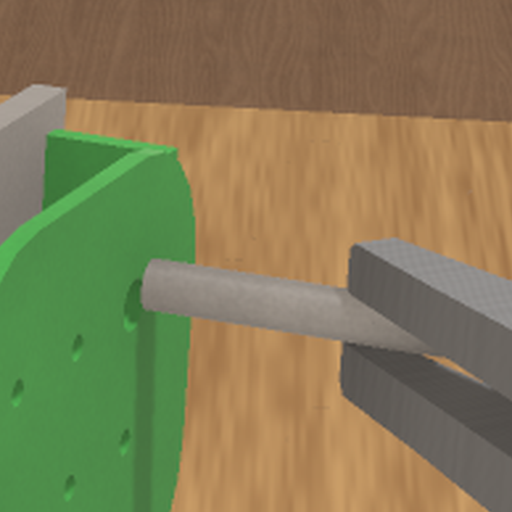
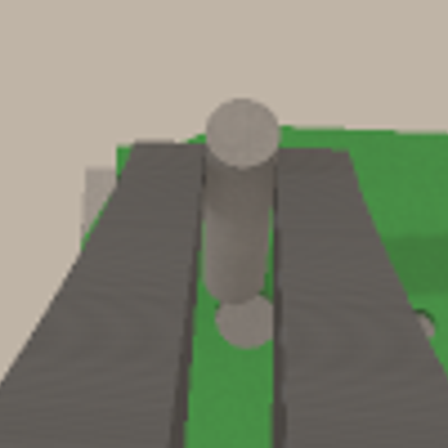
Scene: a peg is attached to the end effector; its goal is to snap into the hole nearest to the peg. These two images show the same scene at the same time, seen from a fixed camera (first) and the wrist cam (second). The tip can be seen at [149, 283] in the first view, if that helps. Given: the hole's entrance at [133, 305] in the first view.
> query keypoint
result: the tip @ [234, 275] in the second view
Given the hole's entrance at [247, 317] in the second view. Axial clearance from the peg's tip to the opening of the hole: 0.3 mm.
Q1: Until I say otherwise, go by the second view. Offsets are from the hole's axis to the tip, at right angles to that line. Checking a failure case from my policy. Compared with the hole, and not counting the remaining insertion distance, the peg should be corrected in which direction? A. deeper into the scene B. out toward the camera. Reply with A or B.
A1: B
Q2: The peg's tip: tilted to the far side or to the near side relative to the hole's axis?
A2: Near side
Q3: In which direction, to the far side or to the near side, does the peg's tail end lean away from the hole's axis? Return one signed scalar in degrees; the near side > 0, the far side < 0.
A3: -3
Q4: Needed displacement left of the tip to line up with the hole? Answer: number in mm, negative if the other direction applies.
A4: -1.5
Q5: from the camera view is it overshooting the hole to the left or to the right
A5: to the left
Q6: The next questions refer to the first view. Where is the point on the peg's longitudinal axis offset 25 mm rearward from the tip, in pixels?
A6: [360, 317]
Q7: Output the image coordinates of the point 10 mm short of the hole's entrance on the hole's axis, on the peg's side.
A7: [215, 319]
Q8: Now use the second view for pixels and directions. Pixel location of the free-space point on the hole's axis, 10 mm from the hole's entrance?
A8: [249, 290]
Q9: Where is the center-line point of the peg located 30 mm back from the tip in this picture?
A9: [240, 162]
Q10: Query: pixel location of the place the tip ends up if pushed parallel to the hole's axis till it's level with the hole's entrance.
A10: [234, 276]
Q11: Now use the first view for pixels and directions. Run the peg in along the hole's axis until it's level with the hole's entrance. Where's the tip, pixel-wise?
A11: [147, 283]
